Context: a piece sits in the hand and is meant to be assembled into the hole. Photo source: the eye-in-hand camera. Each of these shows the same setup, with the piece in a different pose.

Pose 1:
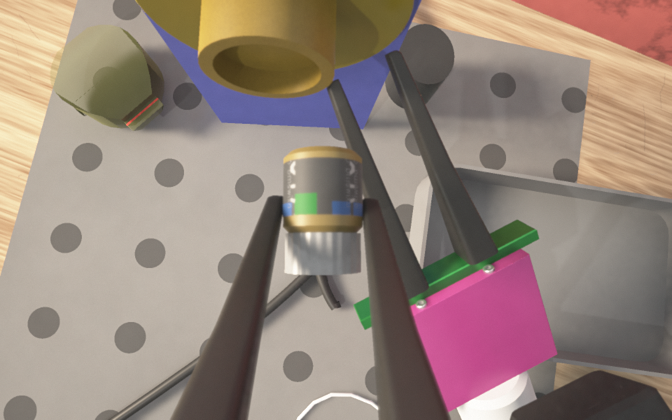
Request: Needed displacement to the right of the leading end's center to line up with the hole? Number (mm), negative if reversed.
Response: -18.8

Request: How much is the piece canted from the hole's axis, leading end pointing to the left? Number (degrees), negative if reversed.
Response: 2

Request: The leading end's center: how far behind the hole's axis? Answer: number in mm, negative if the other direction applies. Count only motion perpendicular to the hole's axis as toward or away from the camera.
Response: -2.2

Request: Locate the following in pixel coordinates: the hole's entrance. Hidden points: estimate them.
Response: x=268, y=72

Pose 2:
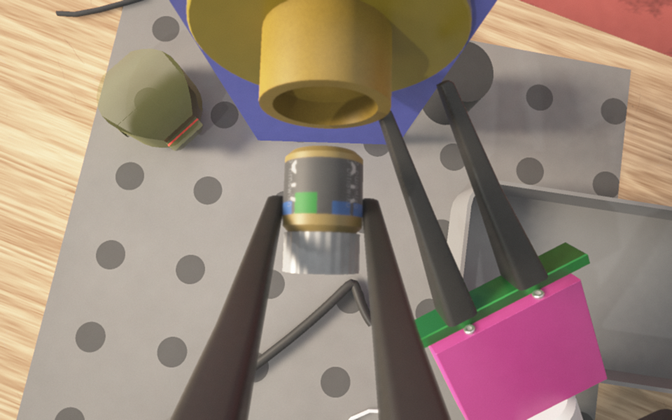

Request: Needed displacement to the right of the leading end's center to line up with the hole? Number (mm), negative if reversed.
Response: -0.2

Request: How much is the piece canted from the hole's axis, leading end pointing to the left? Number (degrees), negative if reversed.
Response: 0

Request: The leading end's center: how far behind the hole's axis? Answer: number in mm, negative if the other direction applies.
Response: -3.1

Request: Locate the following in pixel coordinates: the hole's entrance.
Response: x=325, y=108

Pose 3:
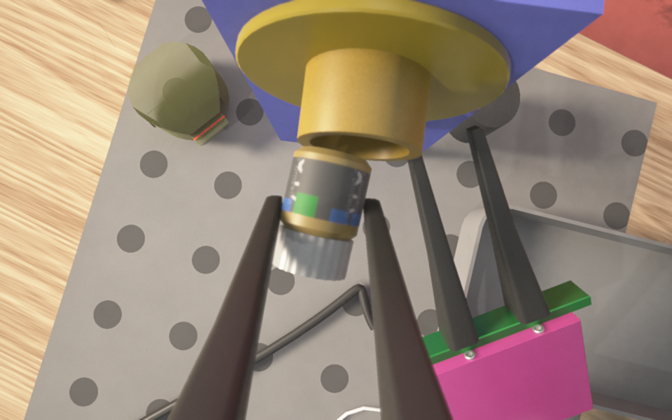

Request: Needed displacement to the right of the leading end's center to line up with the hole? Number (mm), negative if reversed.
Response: 7.8

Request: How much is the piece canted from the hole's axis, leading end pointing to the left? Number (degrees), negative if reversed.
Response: -6

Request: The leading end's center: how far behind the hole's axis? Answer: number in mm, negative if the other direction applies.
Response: -12.9

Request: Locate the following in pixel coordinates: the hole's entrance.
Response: x=358, y=148

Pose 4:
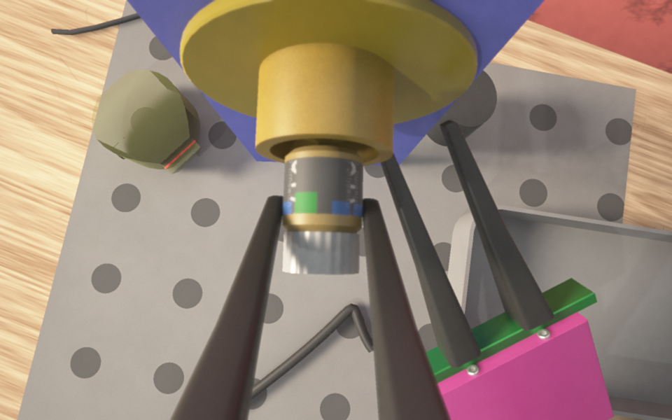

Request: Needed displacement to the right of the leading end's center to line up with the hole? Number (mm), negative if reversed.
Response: 0.0

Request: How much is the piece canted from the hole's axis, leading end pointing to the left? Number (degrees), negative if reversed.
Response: 0

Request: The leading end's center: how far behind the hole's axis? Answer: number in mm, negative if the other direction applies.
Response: 0.0

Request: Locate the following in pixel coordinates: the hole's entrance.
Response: x=324, y=153

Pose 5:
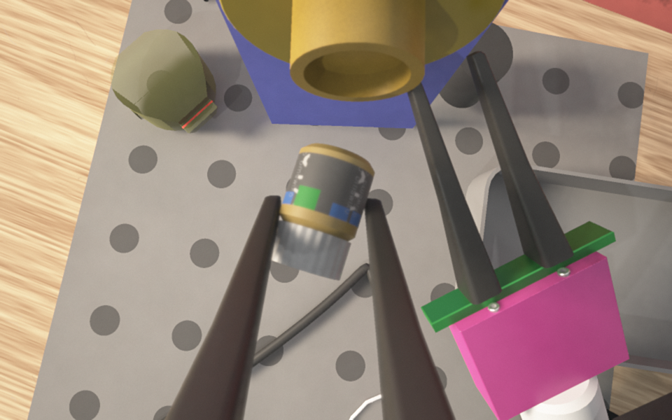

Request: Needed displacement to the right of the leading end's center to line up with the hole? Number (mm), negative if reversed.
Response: 5.0

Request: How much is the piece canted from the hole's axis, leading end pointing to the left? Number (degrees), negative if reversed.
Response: -16

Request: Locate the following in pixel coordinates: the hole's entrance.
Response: x=356, y=77

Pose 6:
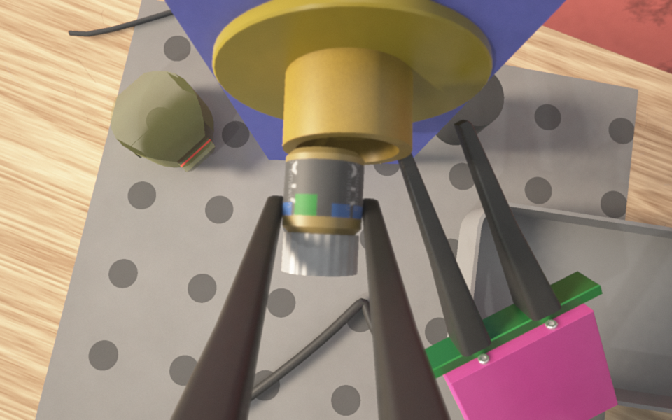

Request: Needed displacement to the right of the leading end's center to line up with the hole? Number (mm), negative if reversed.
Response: 7.0

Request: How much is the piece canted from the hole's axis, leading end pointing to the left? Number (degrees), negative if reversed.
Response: -1

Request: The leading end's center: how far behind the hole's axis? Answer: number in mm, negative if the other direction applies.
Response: -7.9

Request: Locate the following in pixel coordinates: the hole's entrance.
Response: x=347, y=151

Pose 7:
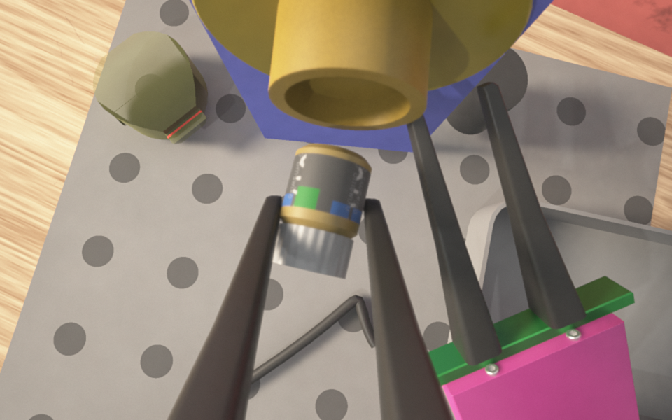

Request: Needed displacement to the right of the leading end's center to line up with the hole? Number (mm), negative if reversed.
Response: 2.0

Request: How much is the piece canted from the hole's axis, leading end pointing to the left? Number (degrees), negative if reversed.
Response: -8

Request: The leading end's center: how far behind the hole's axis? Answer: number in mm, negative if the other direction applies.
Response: 17.8

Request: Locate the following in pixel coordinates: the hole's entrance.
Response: x=346, y=105

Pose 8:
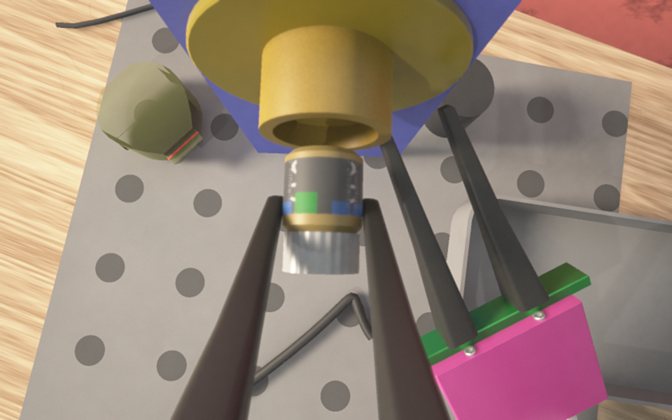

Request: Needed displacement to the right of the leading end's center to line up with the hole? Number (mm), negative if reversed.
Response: 0.1

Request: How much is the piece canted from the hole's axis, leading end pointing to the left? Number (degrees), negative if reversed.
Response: 0

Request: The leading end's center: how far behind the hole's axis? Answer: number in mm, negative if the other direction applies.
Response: -3.4

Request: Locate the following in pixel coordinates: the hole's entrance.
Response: x=325, y=135
